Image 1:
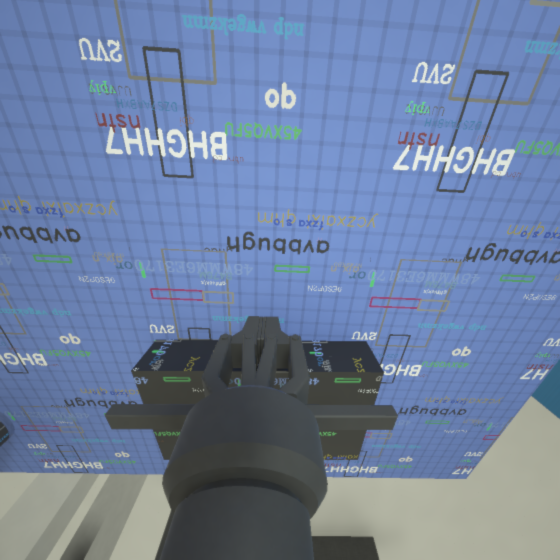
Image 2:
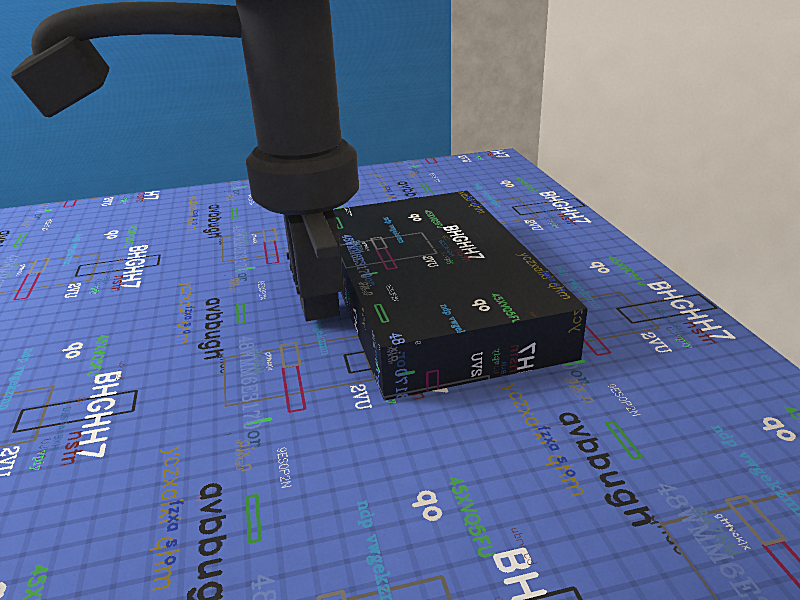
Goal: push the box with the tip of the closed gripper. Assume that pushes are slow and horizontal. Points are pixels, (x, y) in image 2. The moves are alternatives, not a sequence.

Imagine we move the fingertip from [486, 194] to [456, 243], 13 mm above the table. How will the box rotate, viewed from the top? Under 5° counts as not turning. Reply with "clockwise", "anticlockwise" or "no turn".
anticlockwise

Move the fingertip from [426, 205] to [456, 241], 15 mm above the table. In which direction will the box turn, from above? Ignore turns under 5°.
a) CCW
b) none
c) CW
c

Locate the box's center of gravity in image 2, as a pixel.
[433, 275]

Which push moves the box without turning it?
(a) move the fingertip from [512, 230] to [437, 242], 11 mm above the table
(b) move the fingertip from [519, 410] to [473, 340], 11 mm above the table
(b)

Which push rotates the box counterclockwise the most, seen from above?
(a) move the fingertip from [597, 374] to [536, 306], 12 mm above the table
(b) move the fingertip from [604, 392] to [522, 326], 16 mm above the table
(a)

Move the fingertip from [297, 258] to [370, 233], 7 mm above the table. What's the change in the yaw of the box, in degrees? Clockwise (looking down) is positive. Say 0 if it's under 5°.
24

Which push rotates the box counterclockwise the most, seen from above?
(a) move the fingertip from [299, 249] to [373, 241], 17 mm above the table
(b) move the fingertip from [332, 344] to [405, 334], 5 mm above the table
(b)
